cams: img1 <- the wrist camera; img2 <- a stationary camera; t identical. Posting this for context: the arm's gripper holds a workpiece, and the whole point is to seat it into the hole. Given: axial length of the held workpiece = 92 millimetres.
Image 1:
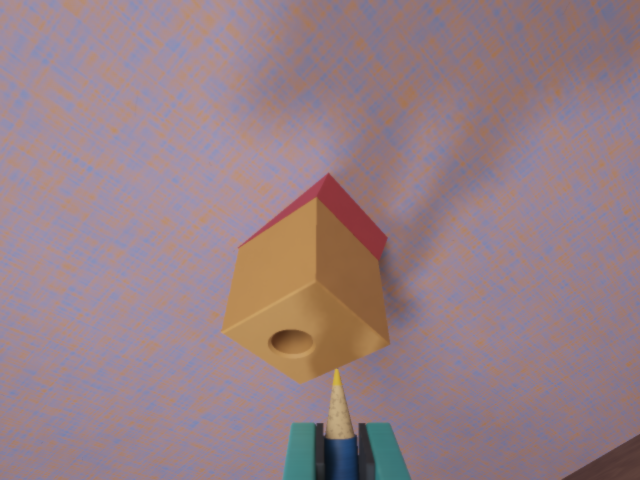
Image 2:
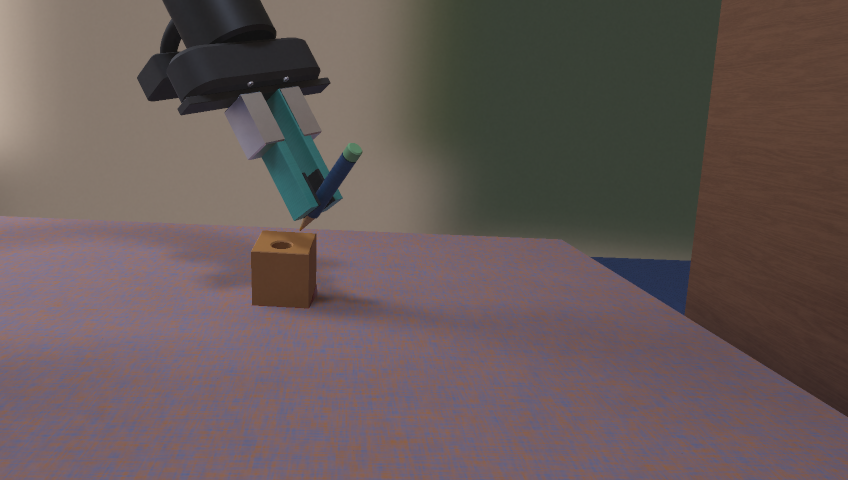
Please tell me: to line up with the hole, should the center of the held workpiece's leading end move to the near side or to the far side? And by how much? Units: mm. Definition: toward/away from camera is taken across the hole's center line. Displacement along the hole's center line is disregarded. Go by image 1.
3 mm to the near side
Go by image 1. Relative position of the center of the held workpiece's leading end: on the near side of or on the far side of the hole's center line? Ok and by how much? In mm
3 mm to the far side
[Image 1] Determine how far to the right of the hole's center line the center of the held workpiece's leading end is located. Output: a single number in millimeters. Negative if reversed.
16
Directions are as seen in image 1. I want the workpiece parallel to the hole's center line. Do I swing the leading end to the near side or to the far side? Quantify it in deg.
35° to the far side
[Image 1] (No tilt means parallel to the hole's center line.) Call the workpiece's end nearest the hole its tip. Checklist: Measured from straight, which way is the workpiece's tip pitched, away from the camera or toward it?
The tip is pitched 35° toward the camera.
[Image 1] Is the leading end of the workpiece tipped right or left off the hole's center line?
left
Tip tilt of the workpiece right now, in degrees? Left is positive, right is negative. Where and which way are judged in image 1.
+3°
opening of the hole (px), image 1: (291, 344)
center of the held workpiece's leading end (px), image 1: (336, 368)
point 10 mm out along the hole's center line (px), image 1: (290, 368)
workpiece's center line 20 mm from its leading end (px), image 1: (339, 430)
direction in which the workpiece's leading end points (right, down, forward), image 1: [-0.04, -0.97, 0.25]
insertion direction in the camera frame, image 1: [0.00, -0.65, 0.76]
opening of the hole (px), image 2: (281, 244)
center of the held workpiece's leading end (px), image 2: (299, 230)
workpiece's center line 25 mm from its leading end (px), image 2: (313, 209)
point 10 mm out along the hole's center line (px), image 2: (281, 232)
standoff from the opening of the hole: 8 mm
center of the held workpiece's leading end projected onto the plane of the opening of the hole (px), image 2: (299, 240)
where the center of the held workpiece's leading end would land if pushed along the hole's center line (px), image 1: (336, 349)
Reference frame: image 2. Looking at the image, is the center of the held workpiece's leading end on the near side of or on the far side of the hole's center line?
far side
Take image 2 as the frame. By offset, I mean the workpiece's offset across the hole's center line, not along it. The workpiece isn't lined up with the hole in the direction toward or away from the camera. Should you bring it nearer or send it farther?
Nearer
